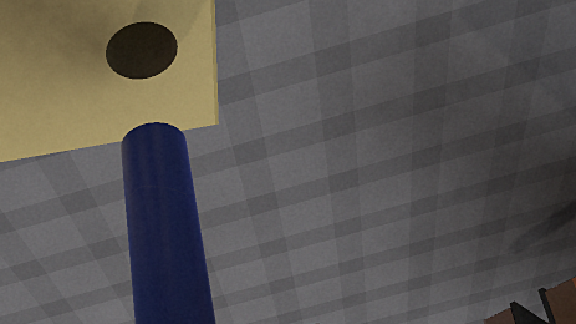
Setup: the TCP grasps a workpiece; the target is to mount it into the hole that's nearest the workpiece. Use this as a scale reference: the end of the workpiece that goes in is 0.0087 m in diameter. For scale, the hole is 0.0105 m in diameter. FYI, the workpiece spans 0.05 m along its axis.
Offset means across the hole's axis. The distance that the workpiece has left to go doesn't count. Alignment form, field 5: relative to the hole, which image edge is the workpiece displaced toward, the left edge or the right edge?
Left edge
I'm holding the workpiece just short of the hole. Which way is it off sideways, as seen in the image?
Left.
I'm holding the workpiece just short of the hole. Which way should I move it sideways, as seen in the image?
Right.
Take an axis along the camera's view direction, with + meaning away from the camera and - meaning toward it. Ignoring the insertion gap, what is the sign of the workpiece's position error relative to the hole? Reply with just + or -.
+
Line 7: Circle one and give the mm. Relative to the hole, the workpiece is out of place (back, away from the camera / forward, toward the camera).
Back, away from the camera, 2 mm
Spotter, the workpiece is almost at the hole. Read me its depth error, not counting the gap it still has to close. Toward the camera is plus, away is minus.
-2 mm
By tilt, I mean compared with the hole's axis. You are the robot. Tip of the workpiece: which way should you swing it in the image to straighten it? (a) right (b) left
b
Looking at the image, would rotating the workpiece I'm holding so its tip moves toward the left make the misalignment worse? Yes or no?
No
